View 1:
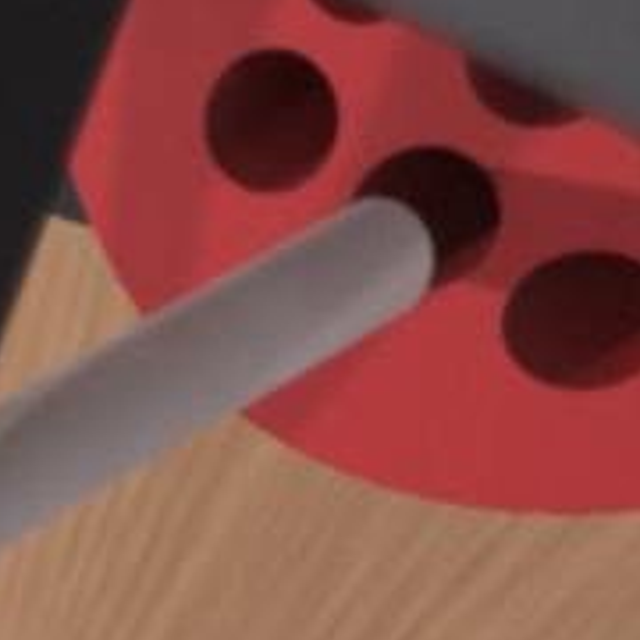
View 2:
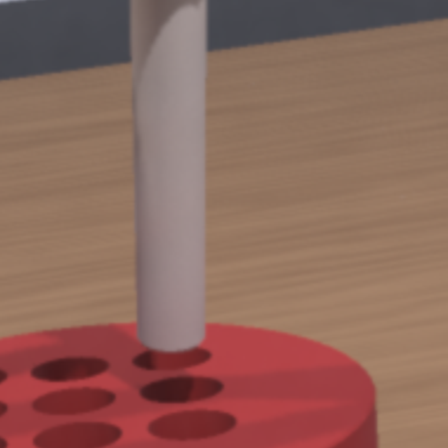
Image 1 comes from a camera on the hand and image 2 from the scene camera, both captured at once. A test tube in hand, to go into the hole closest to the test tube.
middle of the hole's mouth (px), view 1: (421, 220)
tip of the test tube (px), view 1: (382, 256)
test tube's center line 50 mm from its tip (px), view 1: (51, 445)
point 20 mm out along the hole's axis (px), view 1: (338, 304)
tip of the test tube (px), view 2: (171, 338)
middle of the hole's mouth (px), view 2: (181, 389)
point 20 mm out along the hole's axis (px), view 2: (173, 294)
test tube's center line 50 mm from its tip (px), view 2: (168, 103)
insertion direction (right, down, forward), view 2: [0.10, 0.95, 0.31]
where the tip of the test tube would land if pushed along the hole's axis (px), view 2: (175, 390)
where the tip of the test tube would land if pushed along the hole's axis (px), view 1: (426, 211)
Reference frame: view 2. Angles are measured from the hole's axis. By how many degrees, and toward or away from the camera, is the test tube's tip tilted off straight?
13 degrees, away from the camera.
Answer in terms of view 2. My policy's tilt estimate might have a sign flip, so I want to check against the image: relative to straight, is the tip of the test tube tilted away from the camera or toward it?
The tip is tilted away from the camera.
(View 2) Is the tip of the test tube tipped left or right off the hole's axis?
left
